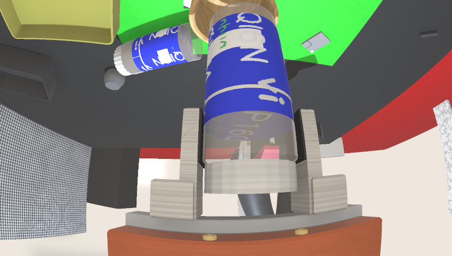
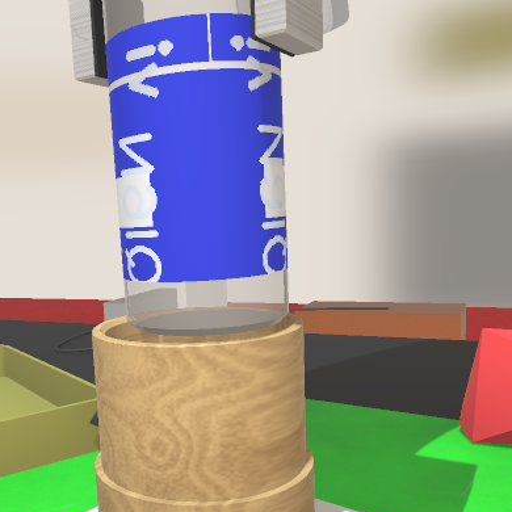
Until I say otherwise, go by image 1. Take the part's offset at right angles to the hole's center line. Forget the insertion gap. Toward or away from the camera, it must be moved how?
Toward the camera
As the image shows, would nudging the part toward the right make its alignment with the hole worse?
Yes
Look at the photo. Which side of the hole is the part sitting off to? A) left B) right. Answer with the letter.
B
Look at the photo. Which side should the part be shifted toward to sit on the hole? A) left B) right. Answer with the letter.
A
